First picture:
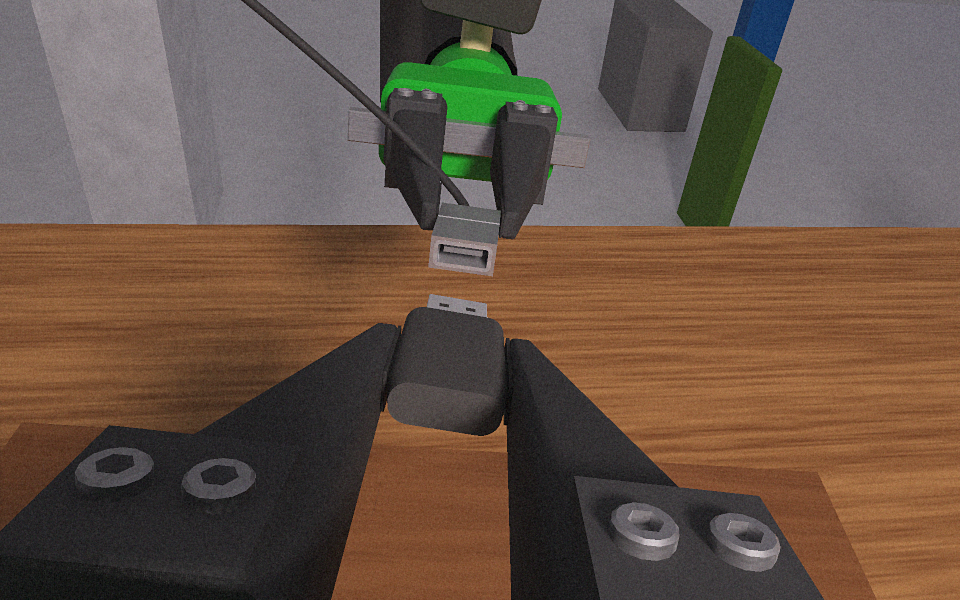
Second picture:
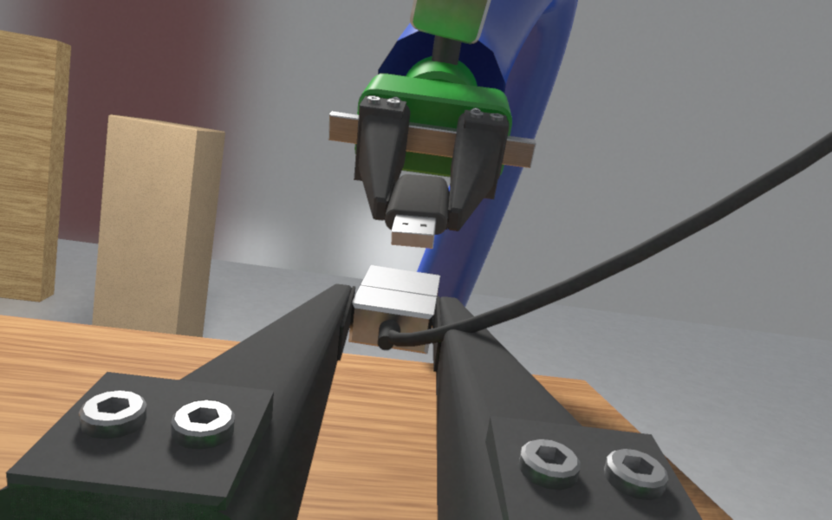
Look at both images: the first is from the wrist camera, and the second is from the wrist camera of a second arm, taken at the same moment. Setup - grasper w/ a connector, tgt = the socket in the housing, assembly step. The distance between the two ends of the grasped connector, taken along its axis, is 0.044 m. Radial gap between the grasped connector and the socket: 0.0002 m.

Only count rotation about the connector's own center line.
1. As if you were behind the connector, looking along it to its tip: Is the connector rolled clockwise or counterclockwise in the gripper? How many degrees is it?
Clockwise, 3°
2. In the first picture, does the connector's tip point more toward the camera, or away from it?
Away
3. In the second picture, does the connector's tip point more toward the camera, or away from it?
Toward
